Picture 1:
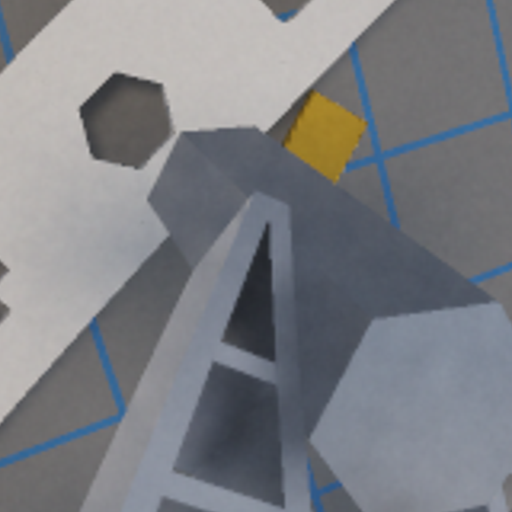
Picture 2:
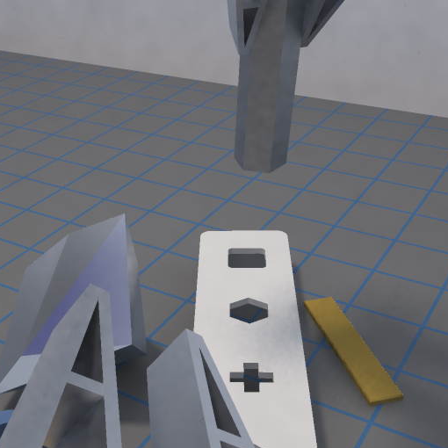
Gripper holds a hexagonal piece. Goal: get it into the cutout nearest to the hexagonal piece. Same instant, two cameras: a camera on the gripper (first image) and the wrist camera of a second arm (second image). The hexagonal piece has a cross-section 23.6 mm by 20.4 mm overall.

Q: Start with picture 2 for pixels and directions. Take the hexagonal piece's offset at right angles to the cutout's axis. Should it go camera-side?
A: No.
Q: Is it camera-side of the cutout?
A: Yes.
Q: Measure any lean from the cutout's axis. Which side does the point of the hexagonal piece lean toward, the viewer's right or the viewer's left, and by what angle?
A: The viewer's left, 3°
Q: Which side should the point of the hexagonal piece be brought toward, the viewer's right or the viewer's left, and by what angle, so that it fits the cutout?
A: The viewer's right, 3°
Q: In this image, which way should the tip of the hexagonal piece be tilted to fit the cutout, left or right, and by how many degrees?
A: Right, 3 degrees
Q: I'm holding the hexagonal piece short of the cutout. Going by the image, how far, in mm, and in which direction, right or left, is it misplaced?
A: 3 mm, right
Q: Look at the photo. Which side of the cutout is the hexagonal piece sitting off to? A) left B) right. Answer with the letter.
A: B
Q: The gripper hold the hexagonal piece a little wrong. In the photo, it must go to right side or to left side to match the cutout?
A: Left side
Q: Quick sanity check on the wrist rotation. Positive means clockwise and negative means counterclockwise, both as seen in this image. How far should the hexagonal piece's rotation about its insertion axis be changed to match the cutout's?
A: 19°
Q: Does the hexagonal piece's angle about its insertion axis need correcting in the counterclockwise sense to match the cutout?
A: No.
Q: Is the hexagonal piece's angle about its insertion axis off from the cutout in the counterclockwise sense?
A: Yes.
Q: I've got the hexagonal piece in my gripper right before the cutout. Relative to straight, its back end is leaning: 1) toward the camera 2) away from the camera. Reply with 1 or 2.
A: 1
